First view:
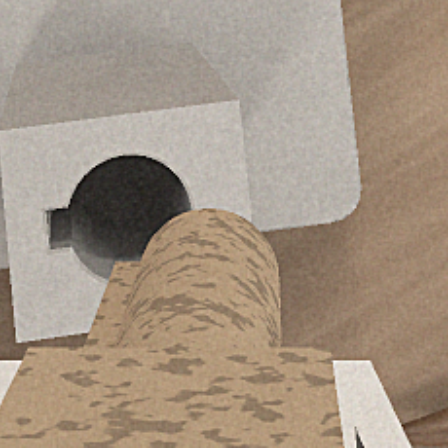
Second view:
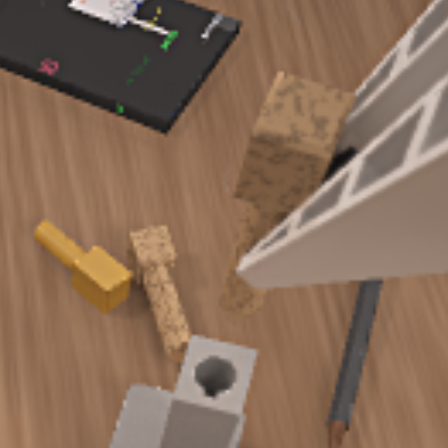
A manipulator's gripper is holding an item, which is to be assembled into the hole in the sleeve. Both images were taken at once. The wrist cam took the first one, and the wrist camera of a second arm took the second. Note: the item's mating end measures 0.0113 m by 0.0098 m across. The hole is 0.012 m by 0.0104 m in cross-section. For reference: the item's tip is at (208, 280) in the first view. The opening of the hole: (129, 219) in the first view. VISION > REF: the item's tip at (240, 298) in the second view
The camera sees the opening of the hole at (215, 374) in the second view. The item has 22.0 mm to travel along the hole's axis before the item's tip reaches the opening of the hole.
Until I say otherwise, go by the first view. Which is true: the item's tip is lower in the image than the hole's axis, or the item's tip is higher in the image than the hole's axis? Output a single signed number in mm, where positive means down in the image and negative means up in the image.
-0.4
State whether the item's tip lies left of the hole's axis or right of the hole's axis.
right
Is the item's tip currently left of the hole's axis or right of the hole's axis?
right
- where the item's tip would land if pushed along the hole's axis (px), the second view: (220, 359)
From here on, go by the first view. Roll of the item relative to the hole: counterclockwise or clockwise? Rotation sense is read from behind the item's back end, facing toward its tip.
clockwise
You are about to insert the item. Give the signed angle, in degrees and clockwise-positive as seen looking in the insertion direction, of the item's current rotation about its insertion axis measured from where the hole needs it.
+6°
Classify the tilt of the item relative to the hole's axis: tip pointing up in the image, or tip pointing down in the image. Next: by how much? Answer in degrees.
up, 1 degree
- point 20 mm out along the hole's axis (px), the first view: (141, 280)
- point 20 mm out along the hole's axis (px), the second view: (233, 319)
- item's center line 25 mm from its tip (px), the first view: (191, 410)
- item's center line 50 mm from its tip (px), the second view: (302, 120)
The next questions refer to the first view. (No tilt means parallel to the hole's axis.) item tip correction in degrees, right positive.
-7
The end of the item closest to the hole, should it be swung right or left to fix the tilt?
It should be swung left.
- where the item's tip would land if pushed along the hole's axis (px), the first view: (184, 213)
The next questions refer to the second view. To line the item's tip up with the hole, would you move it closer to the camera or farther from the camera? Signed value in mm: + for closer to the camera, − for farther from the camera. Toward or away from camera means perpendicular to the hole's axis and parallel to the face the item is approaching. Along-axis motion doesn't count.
+4.5
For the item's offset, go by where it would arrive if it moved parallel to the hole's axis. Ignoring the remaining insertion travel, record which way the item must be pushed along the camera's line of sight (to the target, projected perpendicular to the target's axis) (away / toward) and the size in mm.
Toward, 4.5 mm
